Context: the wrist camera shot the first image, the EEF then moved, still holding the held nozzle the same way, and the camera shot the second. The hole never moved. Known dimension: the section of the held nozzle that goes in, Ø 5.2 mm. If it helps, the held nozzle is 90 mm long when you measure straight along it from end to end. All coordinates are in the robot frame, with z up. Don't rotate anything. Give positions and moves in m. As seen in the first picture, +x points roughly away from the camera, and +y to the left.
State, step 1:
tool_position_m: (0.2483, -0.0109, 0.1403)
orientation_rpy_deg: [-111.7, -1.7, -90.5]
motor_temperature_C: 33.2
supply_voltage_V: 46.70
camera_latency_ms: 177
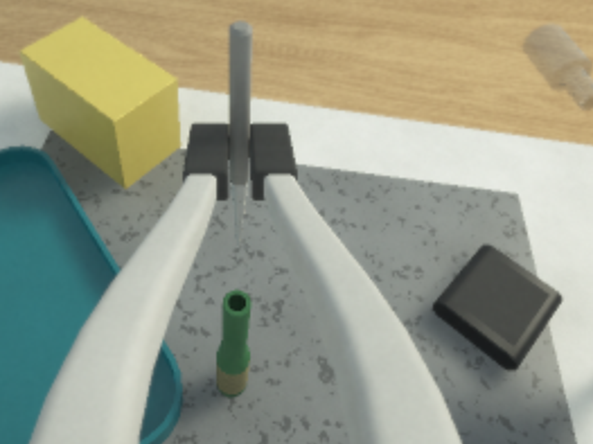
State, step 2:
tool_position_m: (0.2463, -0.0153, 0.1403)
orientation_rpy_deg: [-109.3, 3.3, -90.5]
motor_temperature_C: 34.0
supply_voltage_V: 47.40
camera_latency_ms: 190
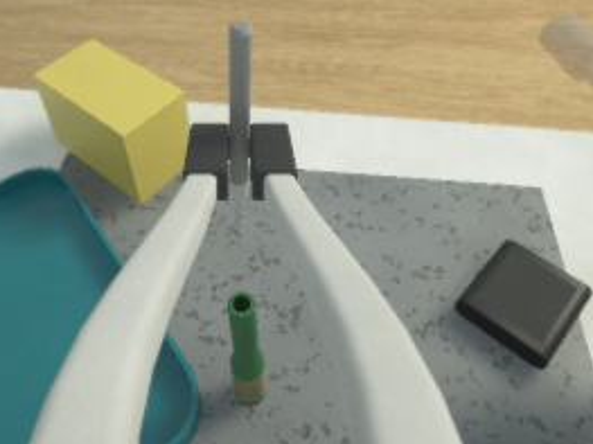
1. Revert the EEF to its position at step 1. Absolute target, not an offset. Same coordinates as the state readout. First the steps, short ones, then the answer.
Now at (0.2463, -0.0153, 0.1403)
Move by (0.0020, 0.0044, 0.0000)
x: 0.2463 + 0.0020 = 0.2483
y: -0.0153 + 0.0044 = -0.0109
z: 0.1403 + 0.0000 = 0.1403
Answer: (0.2483, -0.0109, 0.1403)
